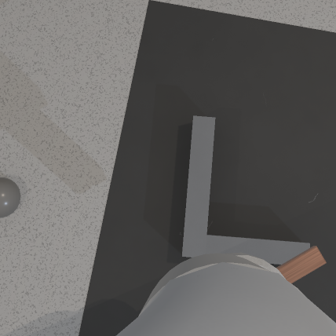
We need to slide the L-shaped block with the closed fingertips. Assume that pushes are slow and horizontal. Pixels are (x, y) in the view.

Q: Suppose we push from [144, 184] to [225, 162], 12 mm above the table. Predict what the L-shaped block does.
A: It slides, and turns clockwise by about 30° (seen from above).

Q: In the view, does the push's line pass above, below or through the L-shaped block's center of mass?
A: Above it

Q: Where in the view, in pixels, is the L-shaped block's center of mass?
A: [222, 212]

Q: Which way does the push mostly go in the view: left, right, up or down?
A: right
